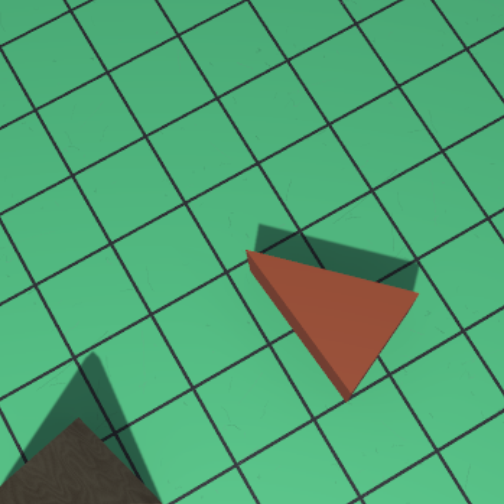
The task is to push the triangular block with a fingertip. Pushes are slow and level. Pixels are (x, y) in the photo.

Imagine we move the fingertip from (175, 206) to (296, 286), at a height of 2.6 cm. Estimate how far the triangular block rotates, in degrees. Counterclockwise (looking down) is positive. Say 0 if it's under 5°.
0
